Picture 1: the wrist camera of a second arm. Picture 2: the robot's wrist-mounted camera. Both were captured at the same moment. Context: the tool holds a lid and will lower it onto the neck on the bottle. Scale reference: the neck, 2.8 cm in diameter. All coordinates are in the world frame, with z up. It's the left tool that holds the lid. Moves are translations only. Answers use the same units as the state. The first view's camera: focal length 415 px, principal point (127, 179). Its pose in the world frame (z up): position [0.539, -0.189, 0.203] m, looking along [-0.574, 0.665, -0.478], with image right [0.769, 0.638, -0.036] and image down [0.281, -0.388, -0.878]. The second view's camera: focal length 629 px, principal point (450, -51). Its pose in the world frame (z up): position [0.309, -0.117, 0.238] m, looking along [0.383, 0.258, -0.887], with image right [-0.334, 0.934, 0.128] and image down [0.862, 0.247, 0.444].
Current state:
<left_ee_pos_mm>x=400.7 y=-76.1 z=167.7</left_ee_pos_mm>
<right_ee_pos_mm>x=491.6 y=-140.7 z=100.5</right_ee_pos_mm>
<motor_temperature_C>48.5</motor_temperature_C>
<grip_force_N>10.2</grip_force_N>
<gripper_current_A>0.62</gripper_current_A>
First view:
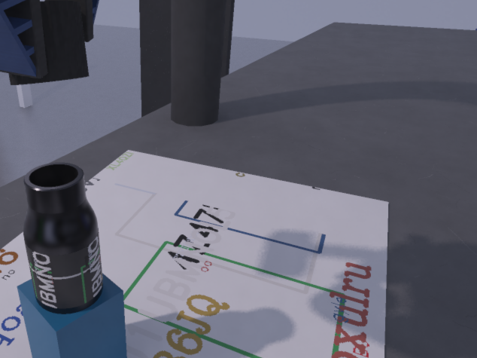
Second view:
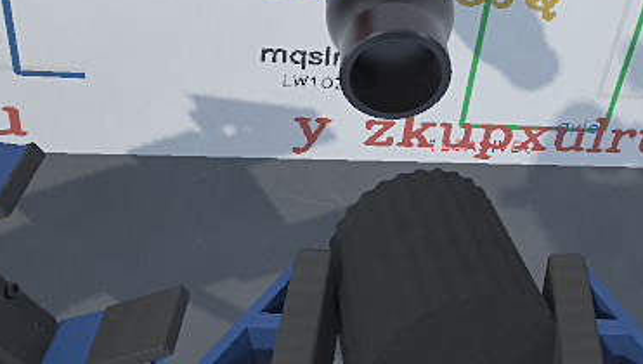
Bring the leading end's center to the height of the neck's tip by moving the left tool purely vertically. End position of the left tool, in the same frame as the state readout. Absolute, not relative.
x=400.7 y=-76.1 z=123.1
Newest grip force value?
10.2 N
